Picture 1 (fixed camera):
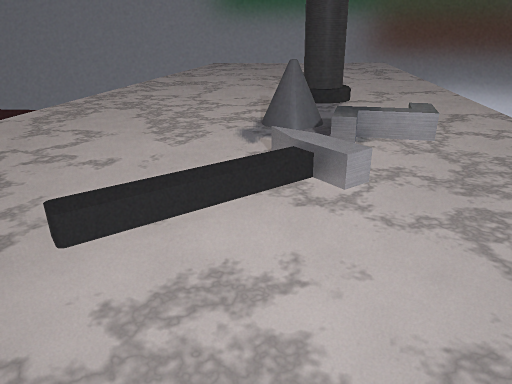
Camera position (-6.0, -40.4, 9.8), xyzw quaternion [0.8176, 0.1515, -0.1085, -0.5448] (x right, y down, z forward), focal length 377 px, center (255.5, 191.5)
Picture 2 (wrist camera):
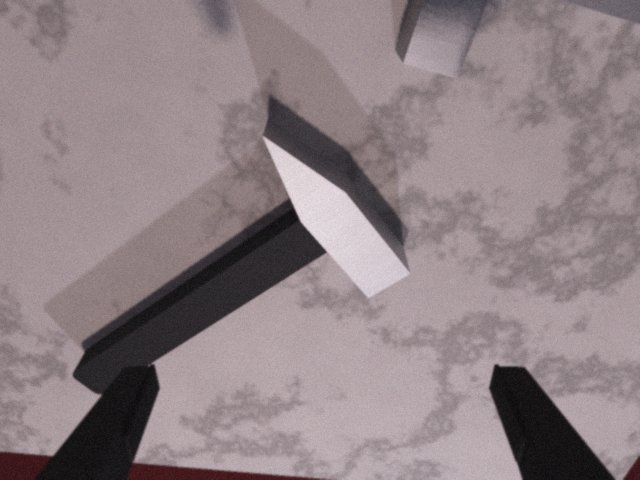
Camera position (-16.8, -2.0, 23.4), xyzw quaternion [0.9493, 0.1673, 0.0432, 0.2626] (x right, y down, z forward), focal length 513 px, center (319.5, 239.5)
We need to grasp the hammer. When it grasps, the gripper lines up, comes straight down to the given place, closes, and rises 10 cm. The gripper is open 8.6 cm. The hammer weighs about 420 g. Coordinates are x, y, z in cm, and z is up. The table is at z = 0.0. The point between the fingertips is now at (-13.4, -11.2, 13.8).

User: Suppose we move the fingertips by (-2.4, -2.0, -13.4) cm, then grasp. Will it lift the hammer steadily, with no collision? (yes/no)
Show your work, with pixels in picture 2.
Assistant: Open fingertips: (177, 191) and (351, 190)
Their height above the table: 0.4 cm
Way in: a finger hits the hammer at (356, 206).
Answer: no

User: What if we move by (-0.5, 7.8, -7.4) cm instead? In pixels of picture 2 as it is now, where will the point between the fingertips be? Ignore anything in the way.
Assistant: (397, 19)

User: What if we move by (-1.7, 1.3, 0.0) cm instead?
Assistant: (277, 321)

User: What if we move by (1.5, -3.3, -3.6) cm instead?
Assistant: (331, 375)

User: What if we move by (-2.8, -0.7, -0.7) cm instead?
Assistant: (216, 346)
